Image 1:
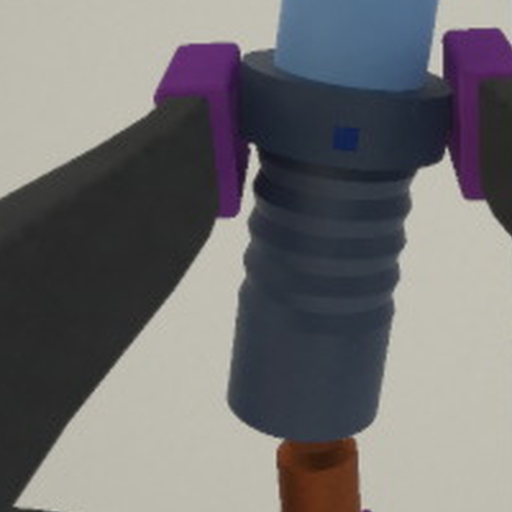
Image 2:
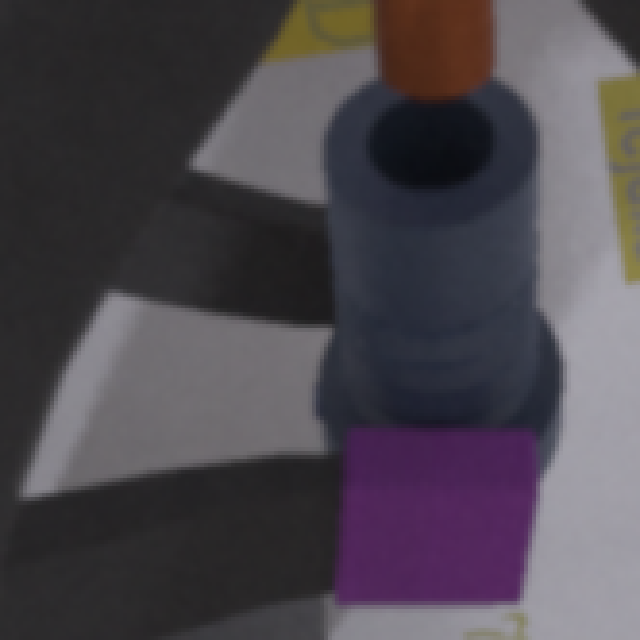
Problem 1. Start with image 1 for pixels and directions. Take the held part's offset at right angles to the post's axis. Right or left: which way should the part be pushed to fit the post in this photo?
It should be pushed to the right.
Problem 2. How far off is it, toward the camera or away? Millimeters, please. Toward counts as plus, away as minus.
+1 mm
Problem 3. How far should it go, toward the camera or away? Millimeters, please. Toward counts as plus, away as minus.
-1 mm
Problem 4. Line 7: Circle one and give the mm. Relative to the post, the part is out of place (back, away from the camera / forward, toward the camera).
Forward, toward the camera, 1 mm
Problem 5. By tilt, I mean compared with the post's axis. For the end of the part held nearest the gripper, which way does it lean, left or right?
right
